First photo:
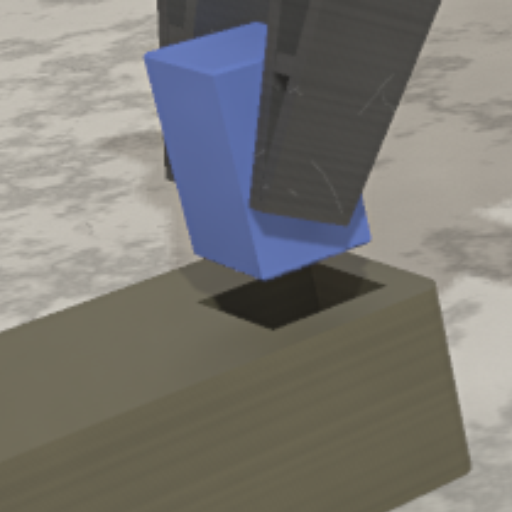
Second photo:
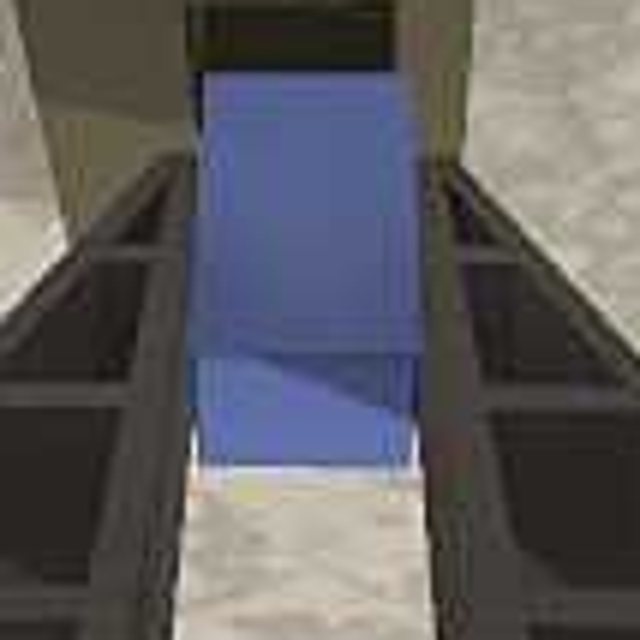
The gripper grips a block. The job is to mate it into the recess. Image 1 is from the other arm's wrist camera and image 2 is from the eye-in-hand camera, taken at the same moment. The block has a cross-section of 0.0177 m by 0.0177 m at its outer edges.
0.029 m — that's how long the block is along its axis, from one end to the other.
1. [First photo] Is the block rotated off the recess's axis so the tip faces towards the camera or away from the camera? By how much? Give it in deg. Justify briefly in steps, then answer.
Tip at (283, 250)
20 mm back along its center line: (250, 109)
If it were straight, that would be at (250, 109)
The difference has a component of 0.0 px away from the camera
At about 1.99 px/mm, that's 0.0 / 1.99 = 0.0 mm
Its rear end leans asin(0.0 / 20) = 0° that way
=> 0 degrees
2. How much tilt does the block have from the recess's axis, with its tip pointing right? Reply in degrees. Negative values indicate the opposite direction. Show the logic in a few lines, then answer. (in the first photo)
Tip at (283, 250)
20 mm back along its center line: (250, 109)
If it were straight, that would be at (250, 109)
The difference has a component of 0.0 px right
At about 7.62 px/mm, that's 0.0 / 7.62 = 0.0 mm
Its rear end leans asin(0.0 / 20) = 0° that way
=> 0
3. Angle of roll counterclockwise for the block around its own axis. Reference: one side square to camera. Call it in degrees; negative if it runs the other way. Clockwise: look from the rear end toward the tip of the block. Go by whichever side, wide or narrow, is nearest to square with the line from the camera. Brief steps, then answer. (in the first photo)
Across its tip, its midline runs from (231, 268) to (333, 232)
Square to the camera, that would run from (222, 260) to (343, 239)
So it's rolled about 28° counterclockwise
=> 28
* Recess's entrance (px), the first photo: (291, 293)
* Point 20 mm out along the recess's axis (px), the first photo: (259, 157)
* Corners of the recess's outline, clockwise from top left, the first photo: (195, 302), (309, 259), (387, 285), (272, 330)
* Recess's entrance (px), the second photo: (293, 73)
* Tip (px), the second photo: (307, 135)
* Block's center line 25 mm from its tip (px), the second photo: (305, 376)
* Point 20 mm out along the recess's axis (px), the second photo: (290, 250)
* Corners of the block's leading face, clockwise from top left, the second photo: (211, 73), (404, 75), (395, 191), (218, 190)
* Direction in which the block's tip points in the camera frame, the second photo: [0.01, -0.76, 0.65]
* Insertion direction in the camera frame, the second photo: [0.01, -0.76, 0.65]
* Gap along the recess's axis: 7.0 mm
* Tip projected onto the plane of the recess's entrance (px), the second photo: (307, 77)
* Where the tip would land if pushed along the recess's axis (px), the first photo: (294, 296)
